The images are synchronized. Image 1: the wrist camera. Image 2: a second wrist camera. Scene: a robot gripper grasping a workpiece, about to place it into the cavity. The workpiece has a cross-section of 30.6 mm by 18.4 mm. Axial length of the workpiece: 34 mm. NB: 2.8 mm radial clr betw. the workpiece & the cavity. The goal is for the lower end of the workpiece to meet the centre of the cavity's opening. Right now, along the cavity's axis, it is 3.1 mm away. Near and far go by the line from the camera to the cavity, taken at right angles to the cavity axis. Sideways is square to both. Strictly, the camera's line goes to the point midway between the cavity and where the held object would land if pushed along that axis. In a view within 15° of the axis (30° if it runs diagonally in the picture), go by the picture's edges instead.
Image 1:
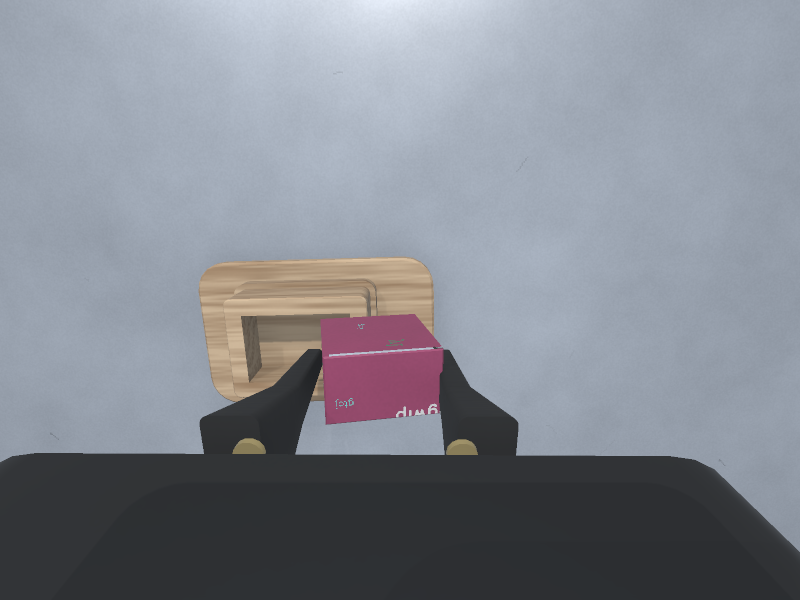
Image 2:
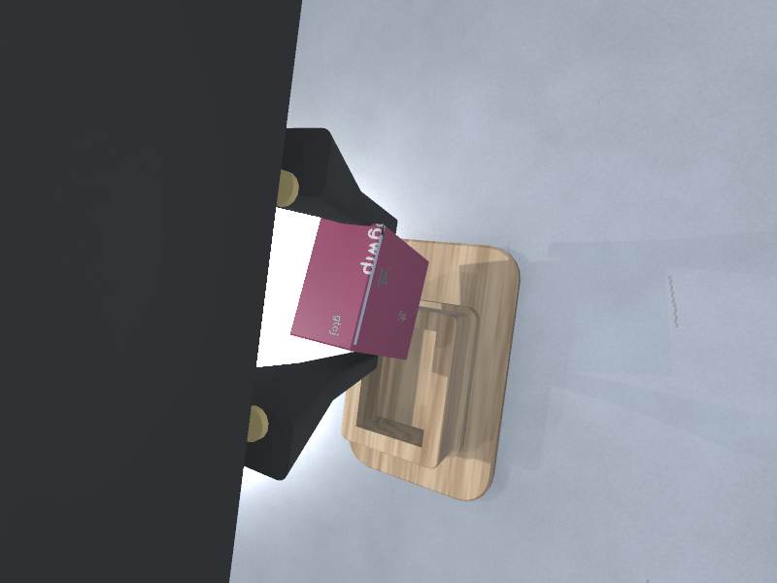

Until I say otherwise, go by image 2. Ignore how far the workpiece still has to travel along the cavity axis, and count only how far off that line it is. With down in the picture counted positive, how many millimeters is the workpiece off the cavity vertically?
-23.5 mm
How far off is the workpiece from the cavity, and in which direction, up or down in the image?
23.5 mm up
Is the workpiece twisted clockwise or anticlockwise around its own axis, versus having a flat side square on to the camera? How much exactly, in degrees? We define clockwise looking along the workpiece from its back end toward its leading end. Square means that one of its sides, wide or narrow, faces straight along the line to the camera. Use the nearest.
11 deg anticlockwise
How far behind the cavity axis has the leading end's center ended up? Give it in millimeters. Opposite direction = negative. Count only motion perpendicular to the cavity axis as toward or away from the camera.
-6.6
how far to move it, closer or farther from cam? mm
farther, 6.6 mm
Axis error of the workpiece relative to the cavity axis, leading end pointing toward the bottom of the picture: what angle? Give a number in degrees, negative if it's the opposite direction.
11
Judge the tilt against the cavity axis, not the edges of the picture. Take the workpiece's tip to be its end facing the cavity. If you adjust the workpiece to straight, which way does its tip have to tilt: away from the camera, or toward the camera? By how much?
Toward the camera, 5 degrees
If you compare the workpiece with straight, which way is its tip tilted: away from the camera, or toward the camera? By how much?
Away from the camera, 5 degrees
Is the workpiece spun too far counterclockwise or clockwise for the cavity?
Clockwise
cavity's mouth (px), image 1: (298, 348)
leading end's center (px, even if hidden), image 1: (368, 342)
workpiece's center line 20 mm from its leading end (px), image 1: (377, 366)
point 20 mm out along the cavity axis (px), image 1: (282, 372)
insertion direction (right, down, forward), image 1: [0.01, -0.24, 0.97]
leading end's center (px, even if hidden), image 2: (391, 305)
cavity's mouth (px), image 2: (394, 381)
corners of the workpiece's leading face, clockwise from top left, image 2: (378, 256), (428, 263), (406, 358), (356, 345)
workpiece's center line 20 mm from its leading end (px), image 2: (361, 292)
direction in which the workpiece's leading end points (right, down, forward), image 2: [0.42, 0.21, 0.89]
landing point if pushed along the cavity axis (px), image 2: (396, 305)
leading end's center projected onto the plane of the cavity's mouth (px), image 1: (369, 339)
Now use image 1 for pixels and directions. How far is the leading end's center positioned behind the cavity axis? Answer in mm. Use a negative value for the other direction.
-13.2
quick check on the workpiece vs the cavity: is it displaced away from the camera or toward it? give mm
toward the camera, 13.2 mm
